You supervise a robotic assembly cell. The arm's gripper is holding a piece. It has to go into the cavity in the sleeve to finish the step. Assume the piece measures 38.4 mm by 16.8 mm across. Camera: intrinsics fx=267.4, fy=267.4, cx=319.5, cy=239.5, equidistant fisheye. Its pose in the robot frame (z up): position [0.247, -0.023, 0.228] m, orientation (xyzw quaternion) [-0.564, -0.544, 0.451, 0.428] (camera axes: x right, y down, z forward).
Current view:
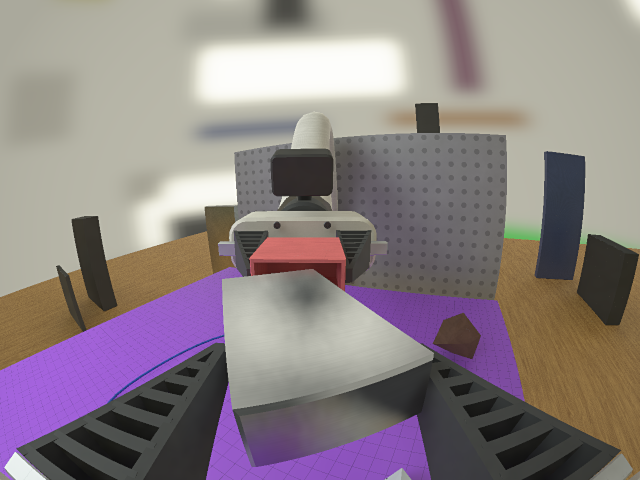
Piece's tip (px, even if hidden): (269, 292)
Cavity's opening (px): (297, 282)
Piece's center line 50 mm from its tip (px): (306, 354)
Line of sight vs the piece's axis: 22°
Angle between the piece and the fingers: 22°
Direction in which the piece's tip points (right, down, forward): [-0.35, -0.14, 0.93]
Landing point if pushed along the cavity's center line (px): (274, 281)
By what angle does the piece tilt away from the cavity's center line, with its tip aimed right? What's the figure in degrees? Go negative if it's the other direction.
-18
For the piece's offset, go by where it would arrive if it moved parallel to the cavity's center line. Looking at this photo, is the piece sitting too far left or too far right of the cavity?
It's sitting too far left.
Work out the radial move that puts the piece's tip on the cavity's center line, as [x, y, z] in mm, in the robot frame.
[0.0, 10.8, -0.6]
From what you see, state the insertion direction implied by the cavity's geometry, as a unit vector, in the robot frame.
[-1.00, 0.00, -0.01]
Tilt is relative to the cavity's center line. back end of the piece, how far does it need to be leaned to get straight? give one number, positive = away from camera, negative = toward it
+11°
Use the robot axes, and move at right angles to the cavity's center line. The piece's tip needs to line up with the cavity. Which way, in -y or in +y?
+y
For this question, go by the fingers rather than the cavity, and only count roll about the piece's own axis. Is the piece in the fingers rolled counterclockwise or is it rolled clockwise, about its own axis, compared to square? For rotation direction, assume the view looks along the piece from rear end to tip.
Counterclockwise
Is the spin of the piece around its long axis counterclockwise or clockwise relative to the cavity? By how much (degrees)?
Counterclockwise, 1°
